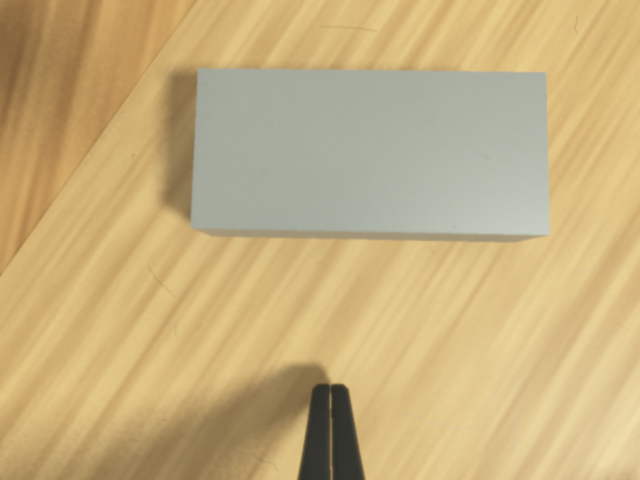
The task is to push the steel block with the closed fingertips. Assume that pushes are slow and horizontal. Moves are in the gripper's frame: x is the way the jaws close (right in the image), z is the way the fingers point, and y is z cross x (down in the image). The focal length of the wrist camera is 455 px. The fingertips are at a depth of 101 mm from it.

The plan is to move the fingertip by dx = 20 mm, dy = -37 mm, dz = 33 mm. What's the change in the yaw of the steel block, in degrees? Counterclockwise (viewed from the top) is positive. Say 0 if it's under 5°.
24
